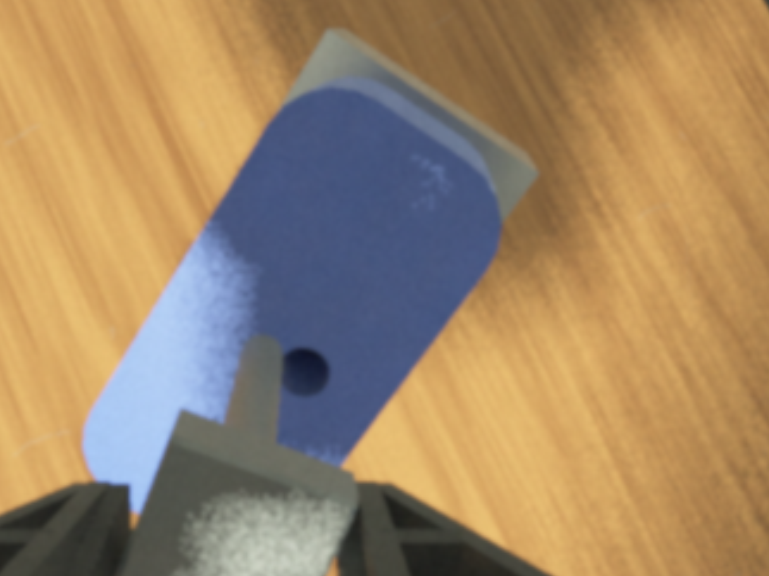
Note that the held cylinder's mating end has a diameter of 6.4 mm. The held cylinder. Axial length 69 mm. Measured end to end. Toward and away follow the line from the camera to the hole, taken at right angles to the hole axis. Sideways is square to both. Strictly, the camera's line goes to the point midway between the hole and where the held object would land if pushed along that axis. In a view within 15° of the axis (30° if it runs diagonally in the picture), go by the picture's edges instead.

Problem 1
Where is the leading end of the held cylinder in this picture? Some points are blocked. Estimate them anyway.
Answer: (261, 353)
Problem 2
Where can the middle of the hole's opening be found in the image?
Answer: (303, 372)
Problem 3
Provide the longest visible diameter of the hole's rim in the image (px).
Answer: 53
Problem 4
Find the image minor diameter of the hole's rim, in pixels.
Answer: 49
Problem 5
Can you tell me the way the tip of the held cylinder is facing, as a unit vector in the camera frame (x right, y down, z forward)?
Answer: [0.00, -0.24, 0.97]
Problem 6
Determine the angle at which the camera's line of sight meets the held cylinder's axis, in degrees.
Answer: 15
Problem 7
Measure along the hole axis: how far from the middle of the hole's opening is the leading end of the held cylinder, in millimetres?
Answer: 9.7 mm
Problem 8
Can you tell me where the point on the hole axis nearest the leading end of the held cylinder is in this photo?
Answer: (295, 393)
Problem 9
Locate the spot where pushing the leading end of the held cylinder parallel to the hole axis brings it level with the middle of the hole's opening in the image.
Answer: (272, 334)
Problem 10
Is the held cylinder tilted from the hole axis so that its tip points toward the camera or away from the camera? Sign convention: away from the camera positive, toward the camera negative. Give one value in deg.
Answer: 7
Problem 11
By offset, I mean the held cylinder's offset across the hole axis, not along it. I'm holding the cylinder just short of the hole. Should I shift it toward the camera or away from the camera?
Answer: I should shift it away from the camera.
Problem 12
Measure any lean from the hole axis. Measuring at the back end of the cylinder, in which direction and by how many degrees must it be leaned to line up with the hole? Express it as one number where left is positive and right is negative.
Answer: +5°
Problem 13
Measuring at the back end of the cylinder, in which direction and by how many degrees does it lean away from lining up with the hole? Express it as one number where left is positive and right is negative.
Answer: -5°
